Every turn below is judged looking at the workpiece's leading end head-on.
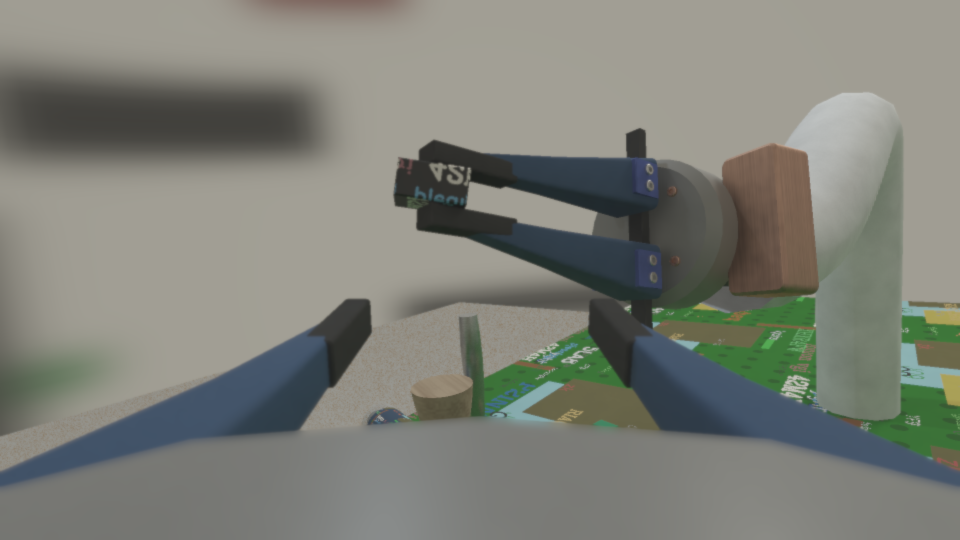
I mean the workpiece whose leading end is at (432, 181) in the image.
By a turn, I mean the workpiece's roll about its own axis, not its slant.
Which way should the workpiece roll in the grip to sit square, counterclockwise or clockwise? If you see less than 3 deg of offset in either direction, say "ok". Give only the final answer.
Counterclockwise
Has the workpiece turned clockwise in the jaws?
Yes
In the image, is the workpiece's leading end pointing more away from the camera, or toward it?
Toward
